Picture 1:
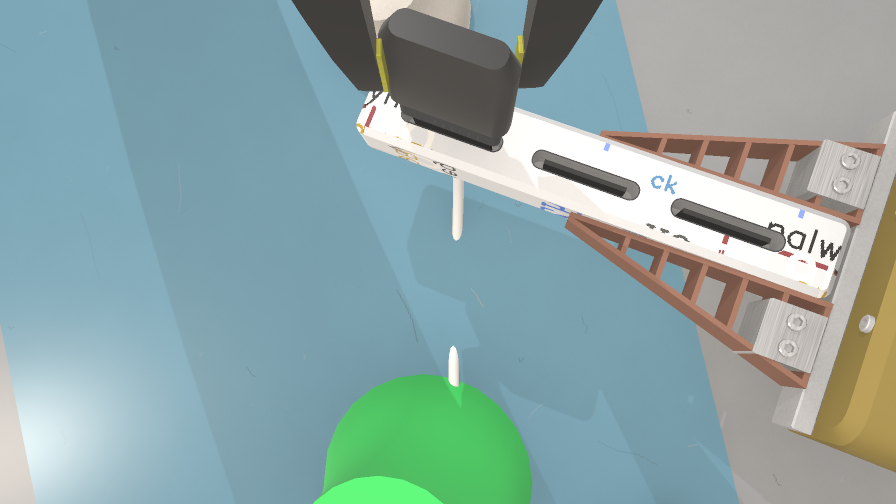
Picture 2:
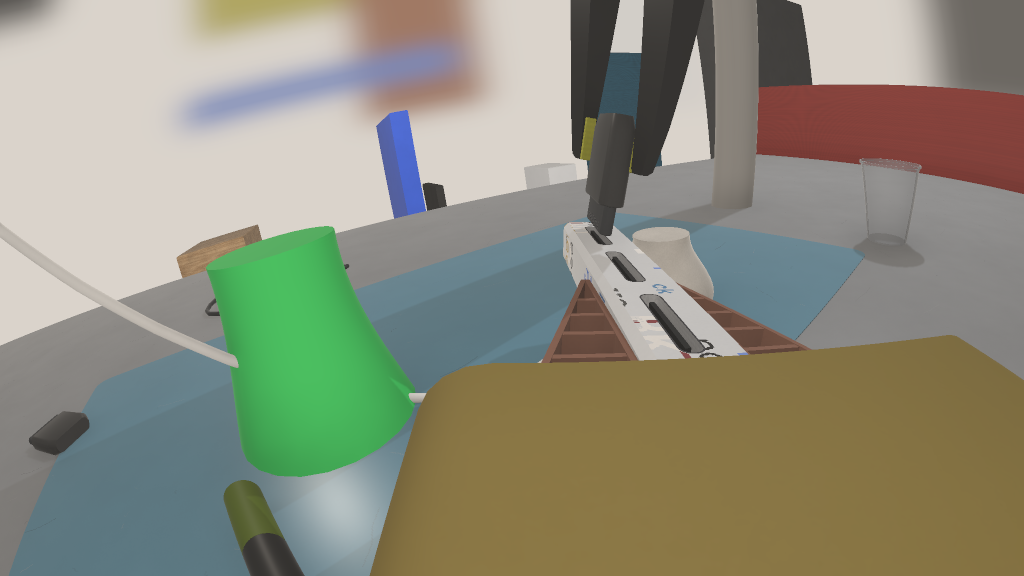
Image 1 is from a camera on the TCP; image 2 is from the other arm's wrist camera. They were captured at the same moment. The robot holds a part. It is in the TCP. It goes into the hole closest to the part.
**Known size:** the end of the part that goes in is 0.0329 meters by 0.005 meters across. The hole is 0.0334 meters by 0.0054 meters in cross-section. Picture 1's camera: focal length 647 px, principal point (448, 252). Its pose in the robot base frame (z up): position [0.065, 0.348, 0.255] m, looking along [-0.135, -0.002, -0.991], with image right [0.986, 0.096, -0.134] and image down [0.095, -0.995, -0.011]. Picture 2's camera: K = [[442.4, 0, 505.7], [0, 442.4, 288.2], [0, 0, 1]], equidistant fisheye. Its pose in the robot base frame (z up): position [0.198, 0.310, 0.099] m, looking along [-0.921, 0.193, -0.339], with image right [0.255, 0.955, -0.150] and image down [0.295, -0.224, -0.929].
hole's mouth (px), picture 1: (451, 127)
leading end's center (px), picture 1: (450, 123)
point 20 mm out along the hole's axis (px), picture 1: (445, 104)
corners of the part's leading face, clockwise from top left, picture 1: (405, 99), (502, 134), (496, 148), (399, 112)
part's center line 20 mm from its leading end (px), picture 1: (449, 91)
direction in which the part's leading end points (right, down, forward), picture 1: [0.01, 0.25, 0.97]
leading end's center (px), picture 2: (598, 225)
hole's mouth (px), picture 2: (597, 235)
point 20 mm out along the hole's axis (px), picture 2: (599, 187)
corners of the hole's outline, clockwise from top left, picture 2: (584, 227), (596, 227), (612, 244), (599, 244)
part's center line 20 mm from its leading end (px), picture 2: (606, 178)
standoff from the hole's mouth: 4.0 mm
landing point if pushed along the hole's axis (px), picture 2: (597, 235)
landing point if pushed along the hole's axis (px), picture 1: (451, 127)

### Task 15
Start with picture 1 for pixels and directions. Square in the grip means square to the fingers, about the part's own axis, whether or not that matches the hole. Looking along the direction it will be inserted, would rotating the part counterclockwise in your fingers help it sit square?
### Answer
Yes

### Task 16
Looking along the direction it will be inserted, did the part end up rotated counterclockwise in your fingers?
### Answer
No

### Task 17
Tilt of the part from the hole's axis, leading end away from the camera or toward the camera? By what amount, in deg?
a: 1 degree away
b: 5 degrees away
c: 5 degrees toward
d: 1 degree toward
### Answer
c

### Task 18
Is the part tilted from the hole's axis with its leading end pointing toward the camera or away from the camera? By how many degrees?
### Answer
toward, 5 degrees

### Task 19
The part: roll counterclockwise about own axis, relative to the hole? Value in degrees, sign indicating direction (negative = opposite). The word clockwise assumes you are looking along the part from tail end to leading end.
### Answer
0

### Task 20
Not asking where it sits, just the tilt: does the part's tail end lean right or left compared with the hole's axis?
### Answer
right

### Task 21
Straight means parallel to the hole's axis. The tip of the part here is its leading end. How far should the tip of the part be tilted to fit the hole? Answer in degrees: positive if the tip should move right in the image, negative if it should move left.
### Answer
+6°
